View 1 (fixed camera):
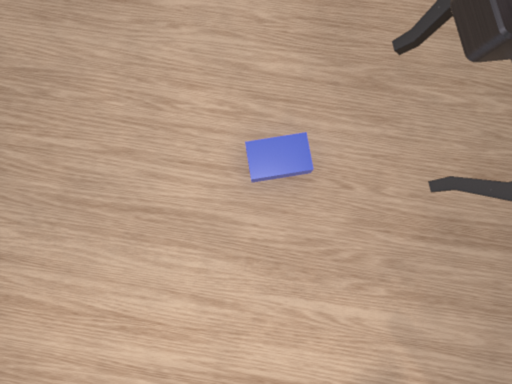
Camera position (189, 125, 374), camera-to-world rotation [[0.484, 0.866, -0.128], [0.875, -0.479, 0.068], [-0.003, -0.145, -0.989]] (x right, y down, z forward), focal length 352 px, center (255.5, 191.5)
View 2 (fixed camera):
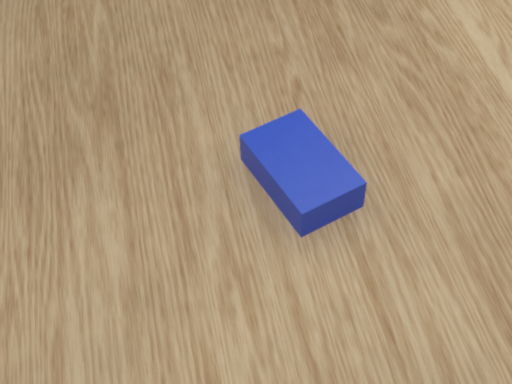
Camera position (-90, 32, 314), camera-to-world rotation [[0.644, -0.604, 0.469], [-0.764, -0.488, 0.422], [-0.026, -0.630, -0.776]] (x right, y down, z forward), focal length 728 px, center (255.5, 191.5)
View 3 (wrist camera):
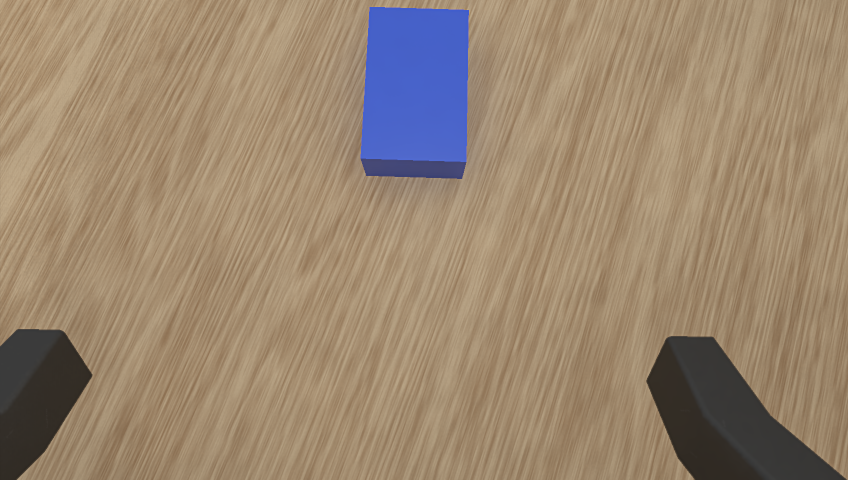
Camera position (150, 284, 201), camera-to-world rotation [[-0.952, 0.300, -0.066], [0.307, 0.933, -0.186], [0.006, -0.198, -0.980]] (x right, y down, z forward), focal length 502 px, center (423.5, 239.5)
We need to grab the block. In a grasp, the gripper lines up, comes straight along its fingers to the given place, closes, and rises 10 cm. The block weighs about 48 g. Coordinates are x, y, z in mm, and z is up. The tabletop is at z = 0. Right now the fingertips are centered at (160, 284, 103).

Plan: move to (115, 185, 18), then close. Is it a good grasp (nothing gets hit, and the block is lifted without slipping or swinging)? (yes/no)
yes

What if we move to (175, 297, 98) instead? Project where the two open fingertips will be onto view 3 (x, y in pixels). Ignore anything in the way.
(33, 444) and (597, 450)

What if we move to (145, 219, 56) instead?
(193, 130) and (547, 135)

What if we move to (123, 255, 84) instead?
(265, 186) and (714, 192)

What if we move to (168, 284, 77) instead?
(120, 362) and (574, 366)
